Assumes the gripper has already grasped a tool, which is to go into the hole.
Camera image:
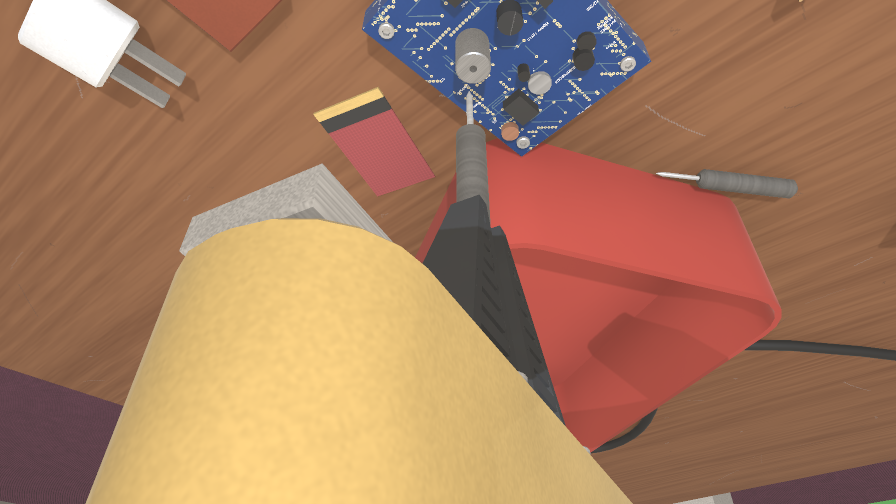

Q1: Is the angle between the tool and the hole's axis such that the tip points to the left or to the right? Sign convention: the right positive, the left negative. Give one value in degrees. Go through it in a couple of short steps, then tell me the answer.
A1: Tip at x=469, y=91
30 mm back along its center line: x=471, y=158
If it were straight, that would be at x=471, y=158
The difference has a component of 0.0 px to the right
At about 3.8 px/mm, that's 0.0 / 3.8 = 0.0 mm
Its tail end leans asin(0.0 / 30) = 0° that way
Final answer: 0

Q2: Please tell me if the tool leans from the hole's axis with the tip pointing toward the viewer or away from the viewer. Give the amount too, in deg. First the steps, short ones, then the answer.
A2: Tip at x=469, y=91
30 mm back along its center line: x=471, y=158
If it were straight, that would be at x=471, y=158
The difference has a component of 0.0 px away from the viewer
At about 2.89 px/mm, that's 0.0 / 2.89 = 0.0 mm
Its tail end leans asin(0.0 / 30) = 0° that way
Final answer: 0°

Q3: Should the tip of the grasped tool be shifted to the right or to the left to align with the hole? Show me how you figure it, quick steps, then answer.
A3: Tip at x=469, y=91, hole at x=473, y=69
Gap along the axis ≈ 6.9 mm
Pushed straight in, it lands at x=468, y=78
Its miss has a component of 4.9 px to the left
Scale that way ≈ 3.31 px/mm
Offset = 4.9 / 3.31 = 1.5 mm
Final answer: right

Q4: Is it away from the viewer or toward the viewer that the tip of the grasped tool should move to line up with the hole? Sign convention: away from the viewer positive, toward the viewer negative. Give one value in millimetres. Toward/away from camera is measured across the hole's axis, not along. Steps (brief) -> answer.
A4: Tip at x=469, y=91, hole at x=473, y=69
Gap along the axis ≈ 6.9 mm
Pushed straight in, it lands at x=468, y=78
Its miss has a component of 8.9 px away from the viewer
Scale that way ≈ 2.9 px/mm
Offset = 8.9 / 2.9 = 3.1 mm
Final answer: -3.1
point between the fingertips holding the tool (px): x=479, y=219
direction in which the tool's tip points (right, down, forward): [0.00, -0.77, 0.64]
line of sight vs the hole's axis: 33°
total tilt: 0°
